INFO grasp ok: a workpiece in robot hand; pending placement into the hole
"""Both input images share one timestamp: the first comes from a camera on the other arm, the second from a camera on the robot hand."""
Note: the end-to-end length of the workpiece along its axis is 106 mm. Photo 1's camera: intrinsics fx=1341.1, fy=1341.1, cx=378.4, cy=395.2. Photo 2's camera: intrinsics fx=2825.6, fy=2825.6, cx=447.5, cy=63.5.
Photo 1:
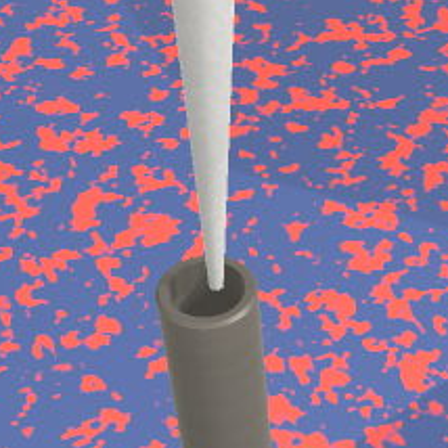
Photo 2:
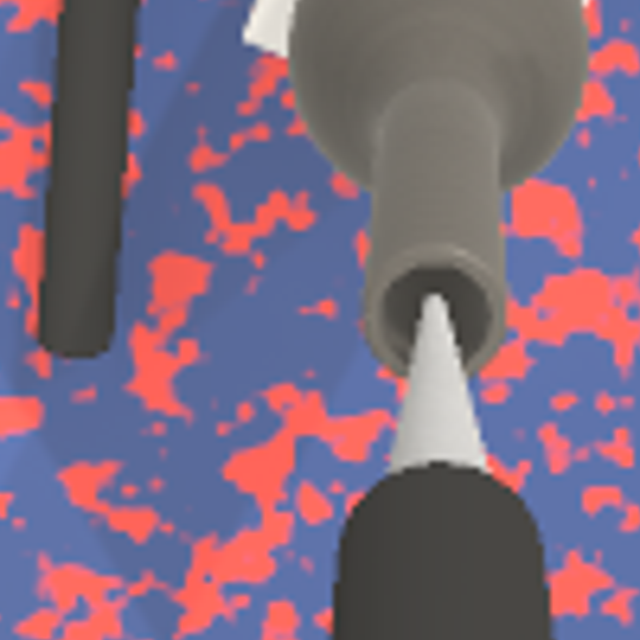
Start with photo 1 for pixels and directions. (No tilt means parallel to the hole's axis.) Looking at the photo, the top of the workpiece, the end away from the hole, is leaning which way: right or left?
right
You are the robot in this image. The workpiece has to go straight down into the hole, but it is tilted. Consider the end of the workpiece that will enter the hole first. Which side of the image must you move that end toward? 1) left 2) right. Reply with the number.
2
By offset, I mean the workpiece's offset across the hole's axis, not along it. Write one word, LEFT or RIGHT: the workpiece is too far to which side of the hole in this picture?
RIGHT
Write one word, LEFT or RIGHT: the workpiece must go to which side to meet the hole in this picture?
LEFT
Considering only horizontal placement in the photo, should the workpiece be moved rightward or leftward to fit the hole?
It should be moved leftward.
